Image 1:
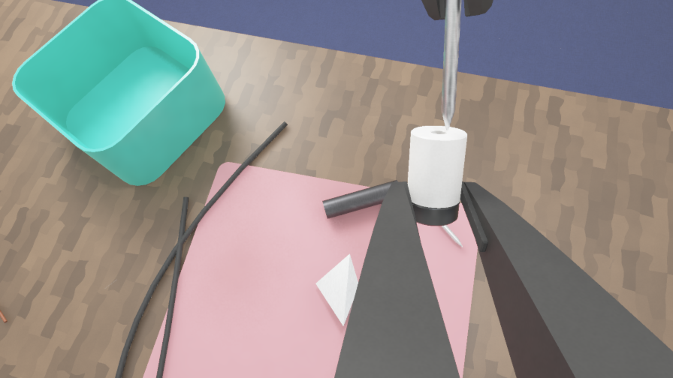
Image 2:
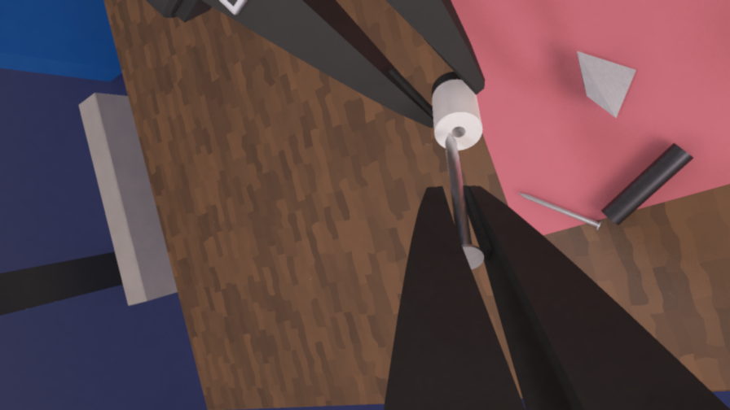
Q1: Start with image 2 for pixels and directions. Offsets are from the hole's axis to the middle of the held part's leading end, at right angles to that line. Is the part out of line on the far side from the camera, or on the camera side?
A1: On the camera side, 2 mm.
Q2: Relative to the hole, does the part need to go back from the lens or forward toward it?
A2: Back from the lens, 2 mm.
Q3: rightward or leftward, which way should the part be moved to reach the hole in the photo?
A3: rightward
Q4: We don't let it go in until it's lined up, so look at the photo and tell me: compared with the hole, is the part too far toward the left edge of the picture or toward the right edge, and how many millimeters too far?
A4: Toward the left edge, 4 mm
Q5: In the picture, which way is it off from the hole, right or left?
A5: left
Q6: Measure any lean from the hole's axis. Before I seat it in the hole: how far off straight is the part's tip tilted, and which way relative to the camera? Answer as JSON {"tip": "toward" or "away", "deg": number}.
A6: {"tip": "away", "deg": 5}
